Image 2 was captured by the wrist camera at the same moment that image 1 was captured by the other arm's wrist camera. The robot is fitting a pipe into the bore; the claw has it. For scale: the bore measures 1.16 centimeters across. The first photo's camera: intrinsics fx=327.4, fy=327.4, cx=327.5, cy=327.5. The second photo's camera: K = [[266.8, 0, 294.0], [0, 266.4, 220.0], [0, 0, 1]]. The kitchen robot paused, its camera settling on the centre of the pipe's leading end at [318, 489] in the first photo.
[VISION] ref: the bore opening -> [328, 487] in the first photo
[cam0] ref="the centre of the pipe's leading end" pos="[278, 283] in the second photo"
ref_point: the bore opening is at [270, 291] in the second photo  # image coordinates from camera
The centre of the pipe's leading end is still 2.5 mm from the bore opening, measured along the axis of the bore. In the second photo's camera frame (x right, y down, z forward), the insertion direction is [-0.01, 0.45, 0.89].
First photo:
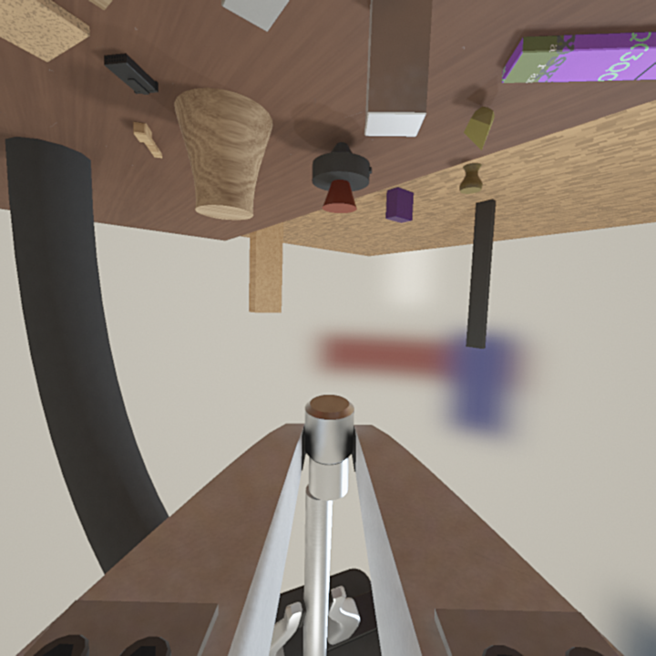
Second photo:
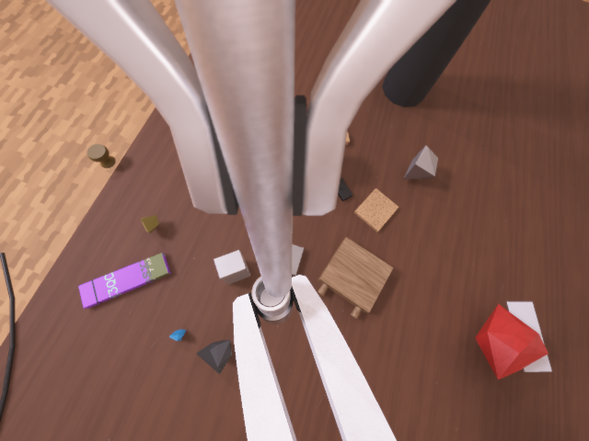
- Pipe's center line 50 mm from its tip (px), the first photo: [316, 580]
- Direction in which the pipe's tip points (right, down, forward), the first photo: [0.03, -0.96, -0.28]
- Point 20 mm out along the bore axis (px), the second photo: [266, 279]
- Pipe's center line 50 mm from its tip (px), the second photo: [269, 225]
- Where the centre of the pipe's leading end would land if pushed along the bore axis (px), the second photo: [278, 284]
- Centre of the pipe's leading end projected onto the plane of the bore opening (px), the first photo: [319, 484]
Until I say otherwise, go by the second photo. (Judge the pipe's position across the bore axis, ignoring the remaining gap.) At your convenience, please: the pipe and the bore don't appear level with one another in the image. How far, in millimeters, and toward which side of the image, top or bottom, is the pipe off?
Toward the top, 2.7 mm
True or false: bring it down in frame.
True
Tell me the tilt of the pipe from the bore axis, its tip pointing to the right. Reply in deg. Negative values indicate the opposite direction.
0
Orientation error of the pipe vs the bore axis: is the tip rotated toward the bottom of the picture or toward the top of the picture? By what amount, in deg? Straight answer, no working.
Down, 3°
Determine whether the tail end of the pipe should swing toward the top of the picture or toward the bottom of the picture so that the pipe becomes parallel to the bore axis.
Down
